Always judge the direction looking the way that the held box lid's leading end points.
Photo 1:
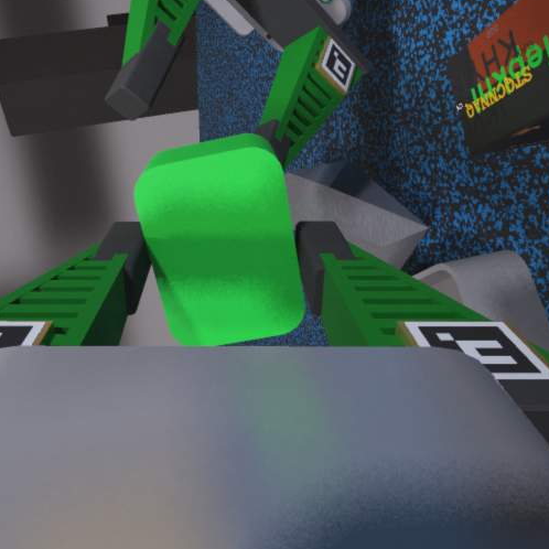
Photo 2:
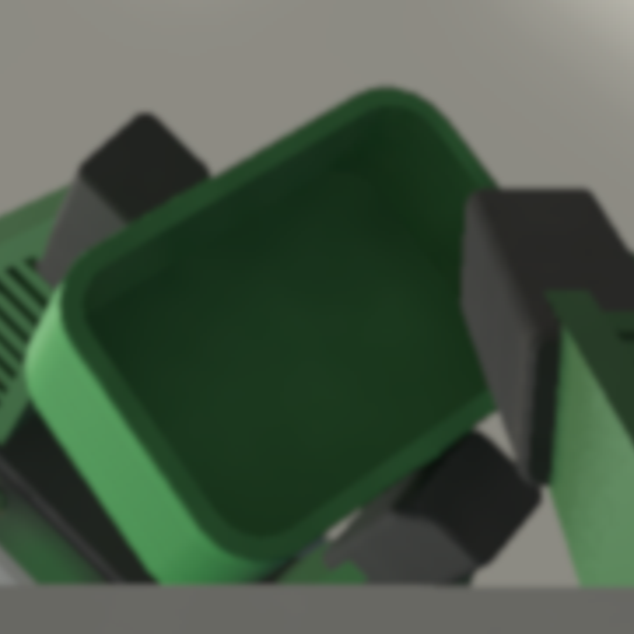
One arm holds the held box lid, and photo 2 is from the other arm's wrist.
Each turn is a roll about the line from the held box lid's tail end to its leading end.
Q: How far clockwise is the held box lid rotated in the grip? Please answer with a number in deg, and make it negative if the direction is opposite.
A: -11.3

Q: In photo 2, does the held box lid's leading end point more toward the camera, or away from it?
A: toward

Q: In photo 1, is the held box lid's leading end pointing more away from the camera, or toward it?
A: away

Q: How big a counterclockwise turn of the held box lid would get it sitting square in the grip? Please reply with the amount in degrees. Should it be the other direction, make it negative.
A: -11.3
